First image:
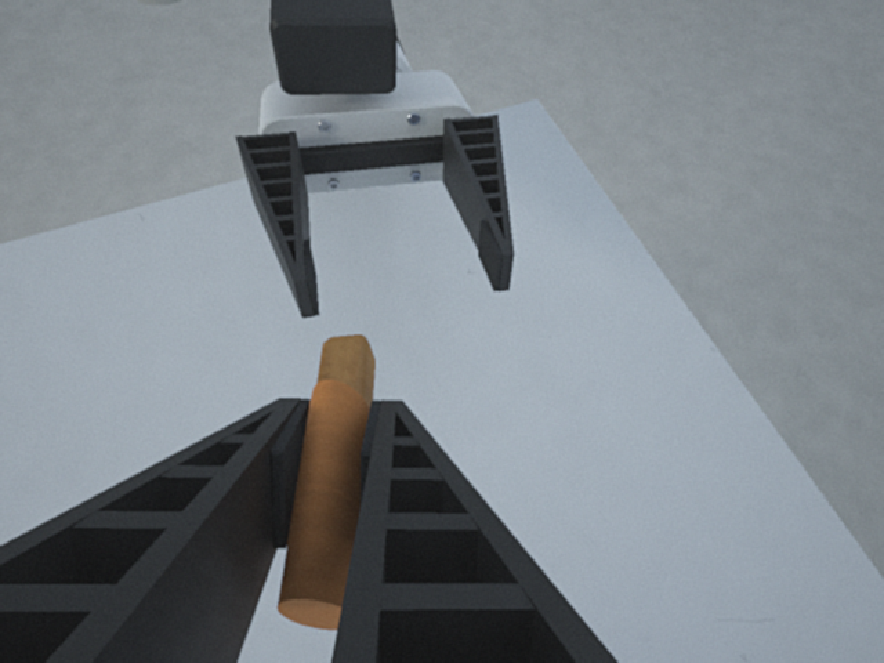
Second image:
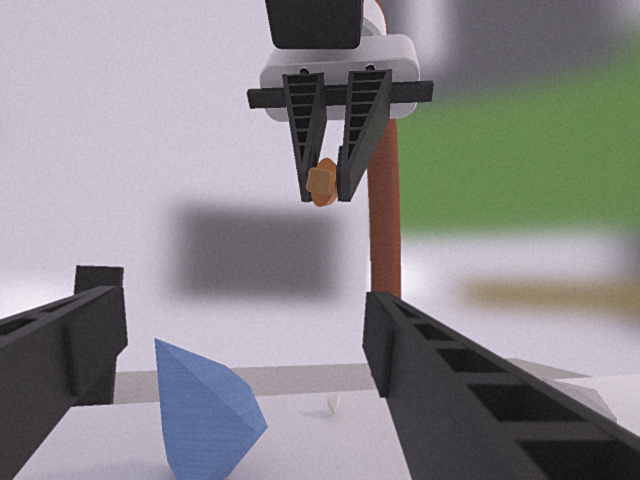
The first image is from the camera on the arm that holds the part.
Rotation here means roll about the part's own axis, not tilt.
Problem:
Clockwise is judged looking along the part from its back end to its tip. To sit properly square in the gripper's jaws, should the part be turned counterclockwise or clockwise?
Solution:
Clockwise

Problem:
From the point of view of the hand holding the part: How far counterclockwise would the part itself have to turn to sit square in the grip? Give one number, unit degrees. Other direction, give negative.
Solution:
-11.1
